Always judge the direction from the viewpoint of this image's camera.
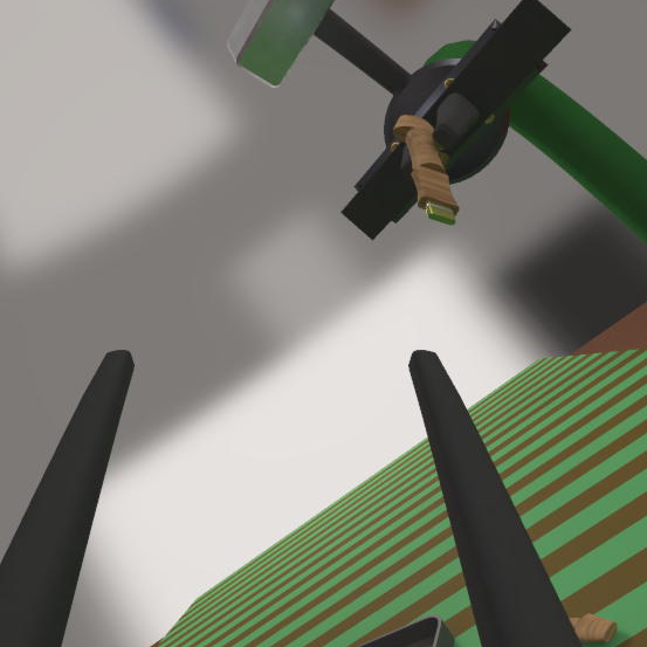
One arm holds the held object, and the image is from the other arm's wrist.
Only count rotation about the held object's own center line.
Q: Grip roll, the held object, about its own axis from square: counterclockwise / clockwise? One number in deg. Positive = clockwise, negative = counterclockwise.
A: -19
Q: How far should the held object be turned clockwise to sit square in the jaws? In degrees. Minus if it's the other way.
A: 19
